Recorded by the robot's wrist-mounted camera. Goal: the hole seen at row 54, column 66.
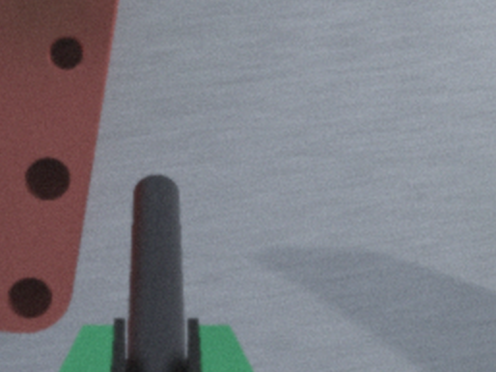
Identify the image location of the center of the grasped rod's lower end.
(156,194)
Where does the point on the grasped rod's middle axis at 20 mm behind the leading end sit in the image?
(156,256)
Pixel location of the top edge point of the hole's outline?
(66,37)
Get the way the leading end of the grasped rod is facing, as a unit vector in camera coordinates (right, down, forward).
[0.00, -0.37, 0.93]
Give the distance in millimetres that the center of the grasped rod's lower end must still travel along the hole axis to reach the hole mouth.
Unclear from nearly end-on: about 63 to 92 mm. A look from the side would help.
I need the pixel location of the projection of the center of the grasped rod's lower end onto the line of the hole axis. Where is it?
(75,164)
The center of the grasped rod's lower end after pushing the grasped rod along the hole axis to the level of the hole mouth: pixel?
(122,76)
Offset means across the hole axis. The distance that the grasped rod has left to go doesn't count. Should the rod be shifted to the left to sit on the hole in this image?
Yes
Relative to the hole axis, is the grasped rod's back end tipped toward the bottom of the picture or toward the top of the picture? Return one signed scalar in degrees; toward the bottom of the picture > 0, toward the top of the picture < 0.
9
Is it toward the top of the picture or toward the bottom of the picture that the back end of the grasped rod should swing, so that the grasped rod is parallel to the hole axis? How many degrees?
9° up
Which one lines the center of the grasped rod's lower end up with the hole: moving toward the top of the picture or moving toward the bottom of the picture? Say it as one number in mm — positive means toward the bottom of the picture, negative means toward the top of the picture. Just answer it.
-6
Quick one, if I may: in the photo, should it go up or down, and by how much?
Up, 6 mm
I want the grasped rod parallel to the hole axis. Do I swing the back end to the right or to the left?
Right
